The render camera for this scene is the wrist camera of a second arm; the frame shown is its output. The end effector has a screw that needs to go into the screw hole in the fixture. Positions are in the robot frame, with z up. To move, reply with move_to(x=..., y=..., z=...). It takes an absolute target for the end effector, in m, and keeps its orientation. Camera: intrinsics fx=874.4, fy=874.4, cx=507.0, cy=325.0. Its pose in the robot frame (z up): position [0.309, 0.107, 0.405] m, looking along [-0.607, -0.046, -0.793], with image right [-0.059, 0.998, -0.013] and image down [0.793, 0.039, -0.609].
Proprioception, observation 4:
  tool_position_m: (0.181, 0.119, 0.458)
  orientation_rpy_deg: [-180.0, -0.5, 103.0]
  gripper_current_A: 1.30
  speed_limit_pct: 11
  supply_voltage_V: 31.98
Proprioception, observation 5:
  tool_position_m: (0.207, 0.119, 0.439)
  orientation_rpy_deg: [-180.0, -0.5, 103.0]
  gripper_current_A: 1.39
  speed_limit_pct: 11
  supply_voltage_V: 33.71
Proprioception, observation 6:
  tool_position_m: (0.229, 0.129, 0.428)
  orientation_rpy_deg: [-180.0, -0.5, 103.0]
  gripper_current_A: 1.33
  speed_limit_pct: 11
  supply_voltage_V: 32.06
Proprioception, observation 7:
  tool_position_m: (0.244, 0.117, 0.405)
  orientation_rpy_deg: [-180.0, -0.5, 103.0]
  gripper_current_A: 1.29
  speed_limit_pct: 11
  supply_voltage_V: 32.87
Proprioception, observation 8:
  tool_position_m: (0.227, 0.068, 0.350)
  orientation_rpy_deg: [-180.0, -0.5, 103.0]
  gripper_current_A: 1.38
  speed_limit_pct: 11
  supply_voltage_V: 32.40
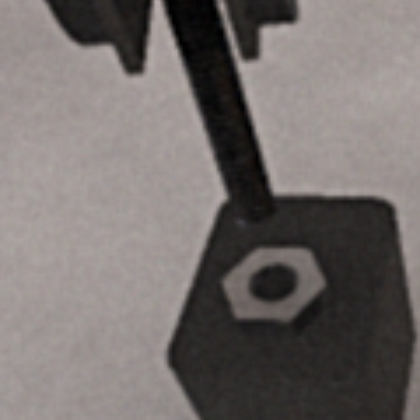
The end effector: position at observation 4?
(0.181, 0.119, 0.458)
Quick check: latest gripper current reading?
1.38 A
